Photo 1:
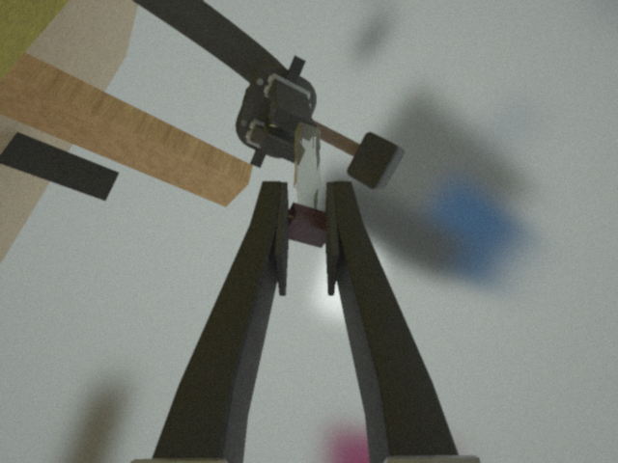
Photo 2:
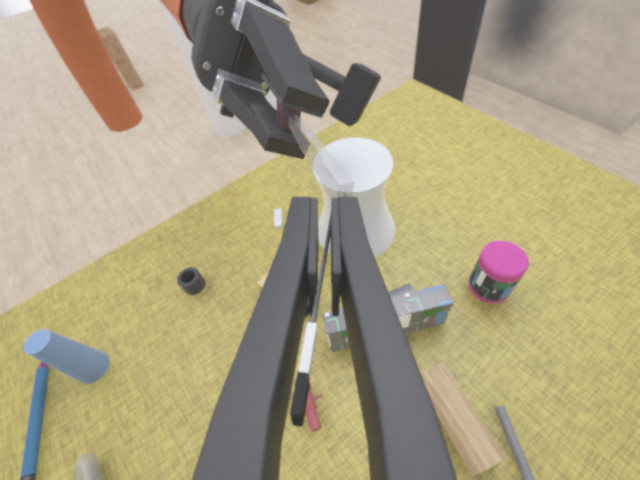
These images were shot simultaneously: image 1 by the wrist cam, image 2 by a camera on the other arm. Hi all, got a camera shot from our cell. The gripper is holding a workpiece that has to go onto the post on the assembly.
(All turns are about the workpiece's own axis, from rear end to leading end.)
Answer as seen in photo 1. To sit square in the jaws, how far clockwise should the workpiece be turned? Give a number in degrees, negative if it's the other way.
-22.0
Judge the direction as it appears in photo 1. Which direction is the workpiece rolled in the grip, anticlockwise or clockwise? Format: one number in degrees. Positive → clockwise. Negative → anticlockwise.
22.0
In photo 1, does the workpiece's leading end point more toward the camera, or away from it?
away
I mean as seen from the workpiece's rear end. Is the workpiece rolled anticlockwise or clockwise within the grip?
clockwise
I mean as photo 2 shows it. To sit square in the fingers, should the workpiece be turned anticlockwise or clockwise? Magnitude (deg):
clockwise, 22.0°
